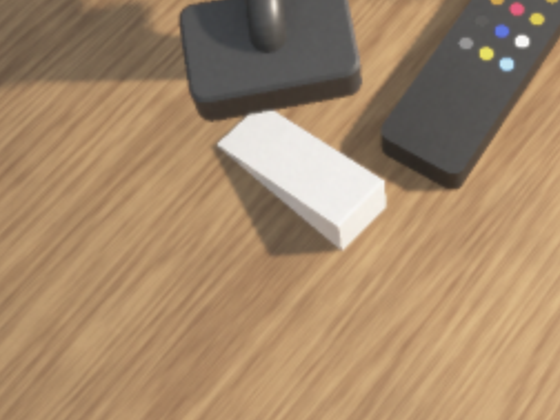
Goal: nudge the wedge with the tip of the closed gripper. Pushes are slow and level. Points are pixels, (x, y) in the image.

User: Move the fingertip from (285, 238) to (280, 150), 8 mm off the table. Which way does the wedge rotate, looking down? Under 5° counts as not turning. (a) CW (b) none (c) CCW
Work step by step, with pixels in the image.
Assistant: In the image, it goes mostly up.
The center of mass is at (316, 181).
The push's line passes left of the center of mass.
Pushing up, left of the center of mass, turns it clockwise.
Answer: a
